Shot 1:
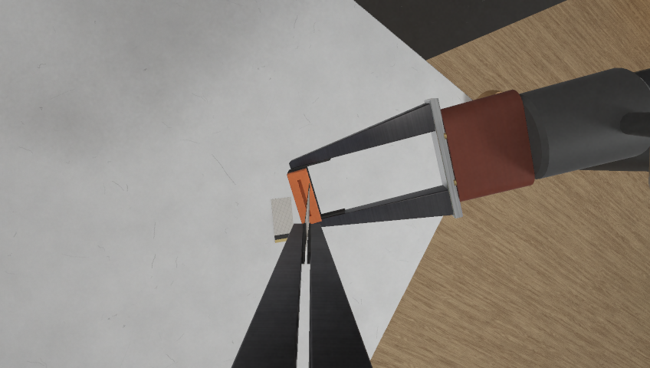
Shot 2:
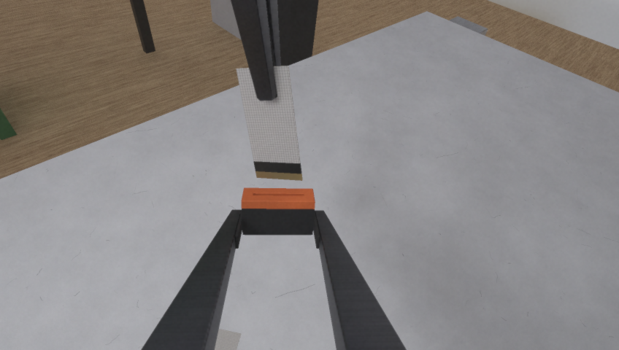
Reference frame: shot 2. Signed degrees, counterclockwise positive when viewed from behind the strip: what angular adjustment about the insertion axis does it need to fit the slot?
+22.3
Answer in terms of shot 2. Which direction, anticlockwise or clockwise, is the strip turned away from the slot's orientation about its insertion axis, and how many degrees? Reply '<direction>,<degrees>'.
clockwise,22.3
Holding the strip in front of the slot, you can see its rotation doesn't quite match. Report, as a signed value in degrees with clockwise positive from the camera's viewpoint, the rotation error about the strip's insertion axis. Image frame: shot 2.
+22.3 degrees
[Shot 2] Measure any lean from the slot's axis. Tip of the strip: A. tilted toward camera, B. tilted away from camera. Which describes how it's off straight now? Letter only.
A
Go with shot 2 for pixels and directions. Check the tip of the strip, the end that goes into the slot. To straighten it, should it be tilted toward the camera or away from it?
Away from it
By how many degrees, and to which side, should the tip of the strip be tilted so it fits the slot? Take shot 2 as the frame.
8.8° to the left
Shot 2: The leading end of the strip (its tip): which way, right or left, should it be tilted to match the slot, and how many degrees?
Left, 8.8°
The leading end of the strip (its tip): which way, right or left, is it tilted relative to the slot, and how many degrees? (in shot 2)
Right, 8.8°
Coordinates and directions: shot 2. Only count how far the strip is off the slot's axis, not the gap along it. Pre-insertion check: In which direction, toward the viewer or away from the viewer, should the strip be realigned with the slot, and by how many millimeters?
Away from the viewer, 2.7 mm
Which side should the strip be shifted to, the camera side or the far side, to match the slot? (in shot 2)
The far side, 2.7 mm.
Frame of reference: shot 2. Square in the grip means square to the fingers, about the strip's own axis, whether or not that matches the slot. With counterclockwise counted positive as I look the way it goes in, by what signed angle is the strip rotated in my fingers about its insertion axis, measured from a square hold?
-4.2°
